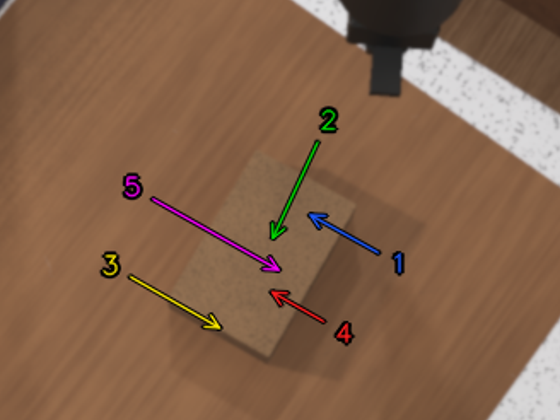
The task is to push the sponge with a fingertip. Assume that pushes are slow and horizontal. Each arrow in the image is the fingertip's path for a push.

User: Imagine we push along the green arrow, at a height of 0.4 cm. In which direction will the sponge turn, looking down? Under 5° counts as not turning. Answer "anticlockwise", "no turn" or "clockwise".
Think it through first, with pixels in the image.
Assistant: The push goes from (317, 142) to (272, 238).
In the image, it goes mostly down.
The center of mass is at (262, 257).
The push's line passes through the center of mass.
Pushing down, through the center of mass, slides it with almost no turn.
Answer: no turn
